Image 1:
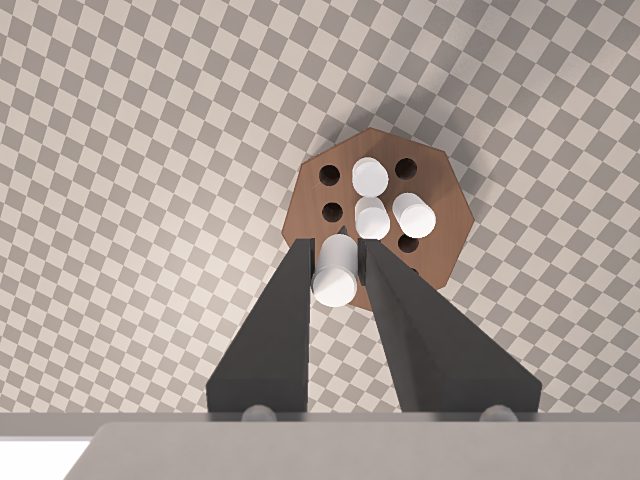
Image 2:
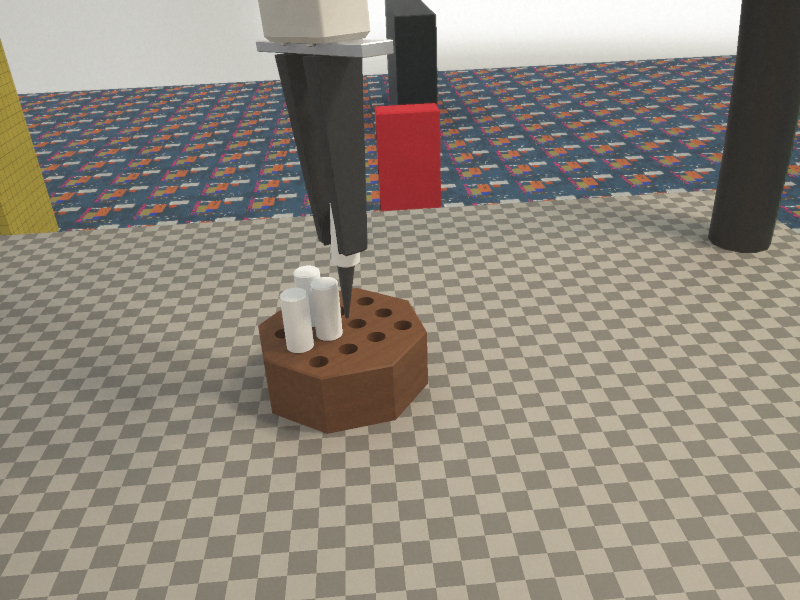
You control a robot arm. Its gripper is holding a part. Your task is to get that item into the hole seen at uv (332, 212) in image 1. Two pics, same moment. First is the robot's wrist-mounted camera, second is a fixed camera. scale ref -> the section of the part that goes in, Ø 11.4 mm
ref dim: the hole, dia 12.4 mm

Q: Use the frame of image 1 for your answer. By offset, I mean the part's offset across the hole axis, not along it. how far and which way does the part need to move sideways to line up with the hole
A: 7 mm left
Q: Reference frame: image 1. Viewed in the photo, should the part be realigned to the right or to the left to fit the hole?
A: Left
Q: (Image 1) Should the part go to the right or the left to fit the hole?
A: It should go to the left.
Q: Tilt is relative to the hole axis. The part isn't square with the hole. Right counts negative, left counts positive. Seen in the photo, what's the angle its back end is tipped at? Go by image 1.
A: 2°
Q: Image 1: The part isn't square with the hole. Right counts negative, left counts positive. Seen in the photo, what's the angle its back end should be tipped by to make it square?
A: -2°
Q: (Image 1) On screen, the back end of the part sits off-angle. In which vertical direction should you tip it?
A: Up
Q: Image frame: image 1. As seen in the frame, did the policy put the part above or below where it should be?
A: Below
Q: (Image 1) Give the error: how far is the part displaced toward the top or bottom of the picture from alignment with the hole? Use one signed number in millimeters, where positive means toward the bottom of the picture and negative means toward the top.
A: +5 mm
